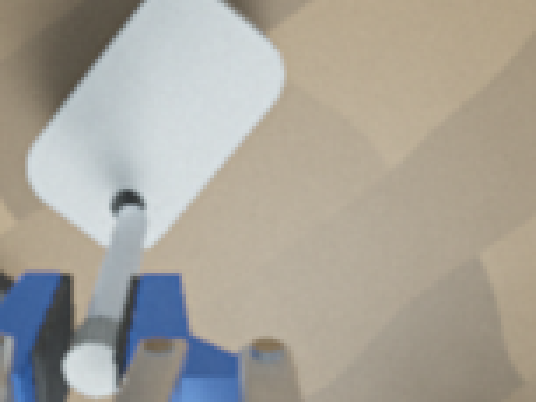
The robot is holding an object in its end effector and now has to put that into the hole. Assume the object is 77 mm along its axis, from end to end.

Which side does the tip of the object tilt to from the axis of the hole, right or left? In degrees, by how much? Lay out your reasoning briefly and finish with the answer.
Tip at (132, 220)
50 mm back along its center line: (111, 303)
If it were straight, that would be at (112, 302)
The difference has a component of 0.6 px left
At about 5.05 px/mm, that's 0.6 / 5.05 = 0.1 mm
Its tail end leans asin(0.1 / 50) = 0° that way
So: 0°
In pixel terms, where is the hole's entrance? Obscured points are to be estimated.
(127, 206)
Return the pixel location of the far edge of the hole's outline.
(123, 223)
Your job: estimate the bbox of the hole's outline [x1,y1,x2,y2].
[109, 188, 146, 224]
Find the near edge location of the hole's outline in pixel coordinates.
(132, 189)
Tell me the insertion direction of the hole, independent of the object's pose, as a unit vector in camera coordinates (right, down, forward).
[0.00, -0.24, 0.97]
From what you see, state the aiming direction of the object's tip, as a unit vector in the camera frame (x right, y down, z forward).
[0.00, -0.25, 0.97]
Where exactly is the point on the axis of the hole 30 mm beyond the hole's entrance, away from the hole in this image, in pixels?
(116, 246)
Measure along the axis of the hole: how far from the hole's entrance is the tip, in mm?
Can't tell exactly at this size: roughly 0 to 21 mm. A closer look would settle it.
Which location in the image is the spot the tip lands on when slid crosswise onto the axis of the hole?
(124, 217)
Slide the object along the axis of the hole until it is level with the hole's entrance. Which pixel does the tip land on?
(135, 209)
